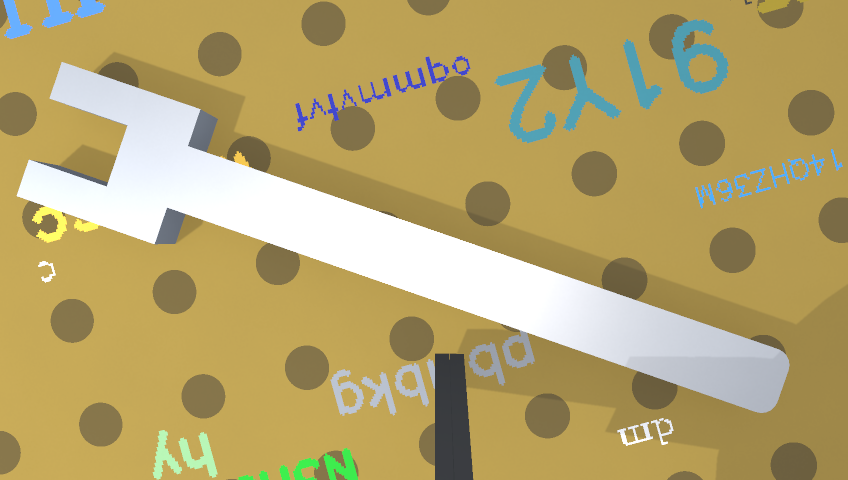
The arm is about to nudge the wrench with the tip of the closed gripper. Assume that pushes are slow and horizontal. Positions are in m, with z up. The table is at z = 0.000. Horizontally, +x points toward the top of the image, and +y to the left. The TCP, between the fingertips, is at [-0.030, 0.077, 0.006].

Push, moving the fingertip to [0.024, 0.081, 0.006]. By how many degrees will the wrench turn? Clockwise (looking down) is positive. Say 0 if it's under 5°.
-19
